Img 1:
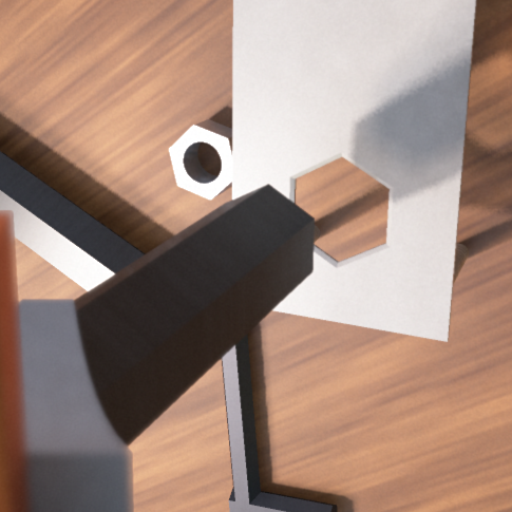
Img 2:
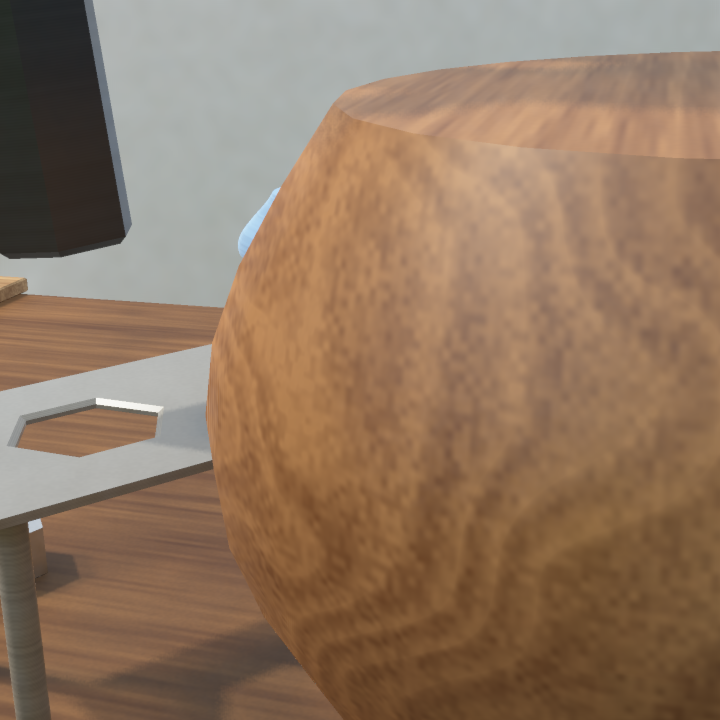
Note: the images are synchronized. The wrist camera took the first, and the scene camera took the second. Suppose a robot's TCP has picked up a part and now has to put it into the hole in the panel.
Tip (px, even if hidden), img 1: (270, 235)
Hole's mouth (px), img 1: (339, 211)
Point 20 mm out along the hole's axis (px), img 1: (310, 237)
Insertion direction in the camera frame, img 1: [0.45, -0.26, 0.85]
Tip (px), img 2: (69, 245)
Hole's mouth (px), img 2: (88, 425)
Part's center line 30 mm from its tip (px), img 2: (32, 53)
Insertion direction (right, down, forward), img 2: [0.03, 0.95, 0.30]
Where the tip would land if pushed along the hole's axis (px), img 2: (86, 413)
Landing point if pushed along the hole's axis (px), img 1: (315, 199)

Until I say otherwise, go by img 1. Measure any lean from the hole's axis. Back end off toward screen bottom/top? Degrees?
Toward screen bottom, 4°

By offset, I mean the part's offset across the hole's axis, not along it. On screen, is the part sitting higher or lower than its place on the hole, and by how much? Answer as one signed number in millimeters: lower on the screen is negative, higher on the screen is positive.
+2 mm

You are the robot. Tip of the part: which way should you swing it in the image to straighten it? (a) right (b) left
b

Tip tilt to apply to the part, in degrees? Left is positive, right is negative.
+4°

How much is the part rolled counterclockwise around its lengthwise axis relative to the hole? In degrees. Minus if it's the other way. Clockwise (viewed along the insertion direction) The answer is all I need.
-1

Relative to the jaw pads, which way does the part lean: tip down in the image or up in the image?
Up
